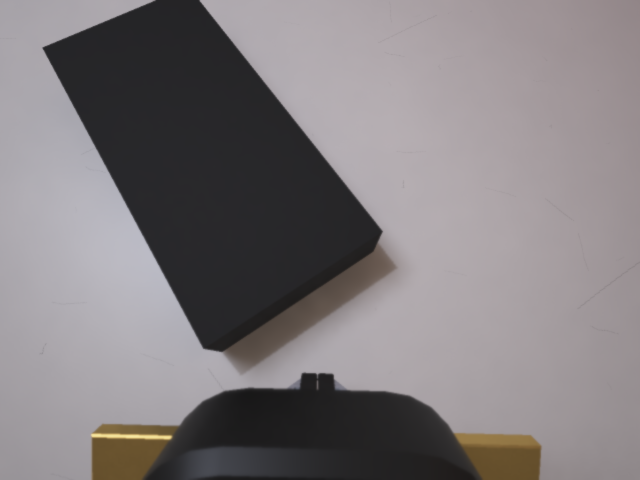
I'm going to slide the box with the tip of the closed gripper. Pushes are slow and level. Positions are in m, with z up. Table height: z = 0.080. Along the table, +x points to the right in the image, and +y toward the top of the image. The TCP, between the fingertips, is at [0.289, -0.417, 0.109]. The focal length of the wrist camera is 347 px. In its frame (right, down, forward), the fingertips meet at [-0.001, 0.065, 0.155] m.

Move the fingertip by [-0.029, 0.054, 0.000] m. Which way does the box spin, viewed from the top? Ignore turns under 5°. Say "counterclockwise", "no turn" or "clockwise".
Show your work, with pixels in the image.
The push goes from [317, 384] to [259, 266].
In the image, it goes mostly up.
The center of mass is at [203, 146]. Projected to the push's height, it's at [196, 134].
The push's line passes through the center of mass.
Pushing up, through the center of mass, slides it with almost no turn.
Answer: no turn
